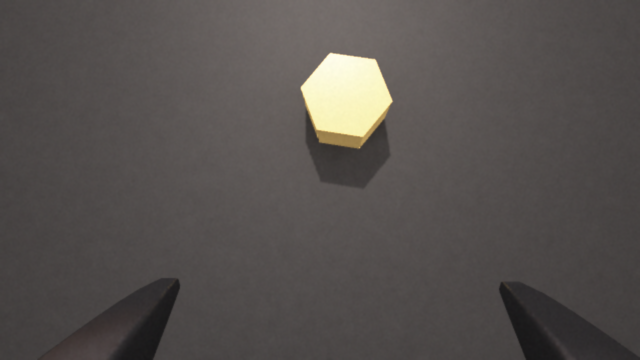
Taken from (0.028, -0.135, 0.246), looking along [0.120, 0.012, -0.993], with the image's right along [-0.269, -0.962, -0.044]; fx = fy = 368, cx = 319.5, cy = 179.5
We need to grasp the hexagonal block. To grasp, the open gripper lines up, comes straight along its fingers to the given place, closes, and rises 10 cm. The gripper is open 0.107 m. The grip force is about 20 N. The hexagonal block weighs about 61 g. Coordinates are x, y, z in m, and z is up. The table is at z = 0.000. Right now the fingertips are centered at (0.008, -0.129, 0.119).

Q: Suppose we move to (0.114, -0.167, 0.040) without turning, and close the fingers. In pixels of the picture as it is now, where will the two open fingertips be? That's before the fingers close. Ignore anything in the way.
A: (258, 65) and (442, 62)

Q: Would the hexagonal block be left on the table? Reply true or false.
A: true

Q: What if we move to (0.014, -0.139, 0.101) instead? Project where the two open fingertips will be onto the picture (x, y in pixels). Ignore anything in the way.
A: (219, 254) and (497, 256)

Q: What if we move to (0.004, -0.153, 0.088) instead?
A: (266, 265) and (524, 267)

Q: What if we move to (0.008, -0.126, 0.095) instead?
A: (198, 274) and (464, 276)
